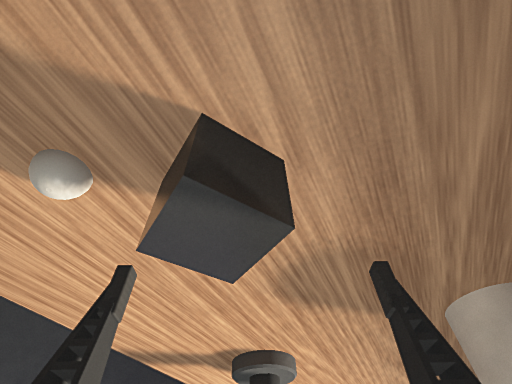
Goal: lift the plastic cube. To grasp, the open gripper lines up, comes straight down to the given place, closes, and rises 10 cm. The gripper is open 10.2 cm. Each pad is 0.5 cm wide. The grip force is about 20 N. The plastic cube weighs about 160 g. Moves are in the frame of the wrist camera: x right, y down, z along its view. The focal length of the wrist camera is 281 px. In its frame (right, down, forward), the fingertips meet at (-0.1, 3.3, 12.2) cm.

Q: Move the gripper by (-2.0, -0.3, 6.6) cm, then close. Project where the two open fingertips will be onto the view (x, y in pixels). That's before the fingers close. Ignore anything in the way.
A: (148, 238) and (301, 236)

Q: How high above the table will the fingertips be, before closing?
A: 2.2 cm

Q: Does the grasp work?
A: No

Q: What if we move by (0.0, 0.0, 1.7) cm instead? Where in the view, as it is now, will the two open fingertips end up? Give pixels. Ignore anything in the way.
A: (150, 260) and (356, 257)

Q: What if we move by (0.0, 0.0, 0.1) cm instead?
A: (136, 269) and (369, 265)

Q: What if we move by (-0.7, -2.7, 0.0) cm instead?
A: (119, 206) and (354, 203)

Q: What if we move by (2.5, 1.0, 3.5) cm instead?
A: (207, 270) and (390, 267)
